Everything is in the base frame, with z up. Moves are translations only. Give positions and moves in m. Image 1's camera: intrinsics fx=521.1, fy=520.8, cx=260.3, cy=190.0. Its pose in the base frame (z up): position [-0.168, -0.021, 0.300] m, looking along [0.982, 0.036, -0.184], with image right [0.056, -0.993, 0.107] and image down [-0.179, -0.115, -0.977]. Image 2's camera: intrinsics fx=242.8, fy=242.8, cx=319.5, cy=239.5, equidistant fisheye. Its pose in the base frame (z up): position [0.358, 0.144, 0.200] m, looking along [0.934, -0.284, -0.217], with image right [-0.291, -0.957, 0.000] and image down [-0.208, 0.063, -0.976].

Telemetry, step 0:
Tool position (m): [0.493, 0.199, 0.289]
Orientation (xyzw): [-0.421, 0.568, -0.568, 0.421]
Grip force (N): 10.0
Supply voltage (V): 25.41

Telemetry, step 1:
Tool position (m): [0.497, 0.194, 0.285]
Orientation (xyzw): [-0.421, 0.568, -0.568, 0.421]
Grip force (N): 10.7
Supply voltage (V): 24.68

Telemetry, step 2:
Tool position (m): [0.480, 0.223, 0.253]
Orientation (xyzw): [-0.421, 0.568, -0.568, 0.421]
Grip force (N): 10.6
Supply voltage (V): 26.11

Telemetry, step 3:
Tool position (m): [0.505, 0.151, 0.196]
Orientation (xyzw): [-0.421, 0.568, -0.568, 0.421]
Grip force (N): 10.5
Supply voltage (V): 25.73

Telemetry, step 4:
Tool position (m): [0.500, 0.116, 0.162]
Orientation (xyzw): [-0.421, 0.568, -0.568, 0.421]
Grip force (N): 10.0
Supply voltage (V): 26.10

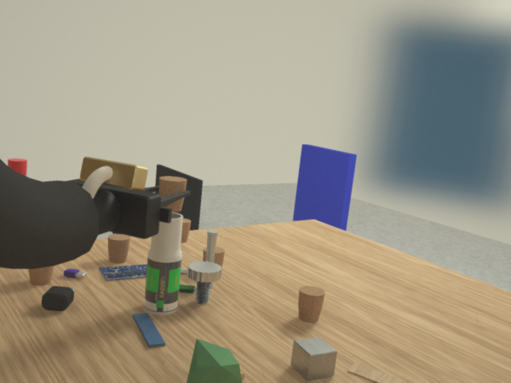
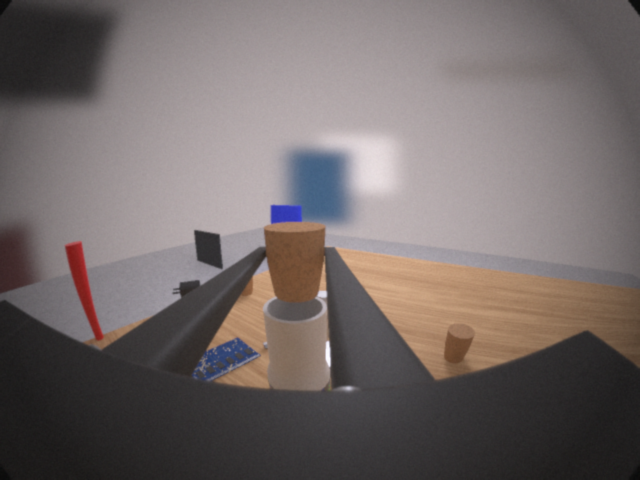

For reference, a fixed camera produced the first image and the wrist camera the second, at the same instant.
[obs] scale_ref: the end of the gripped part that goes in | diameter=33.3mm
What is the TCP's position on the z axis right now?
0.162

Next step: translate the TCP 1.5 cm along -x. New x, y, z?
[0.485, 0.116, 0.162]

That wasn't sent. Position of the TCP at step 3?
[0.505, 0.151, 0.196]
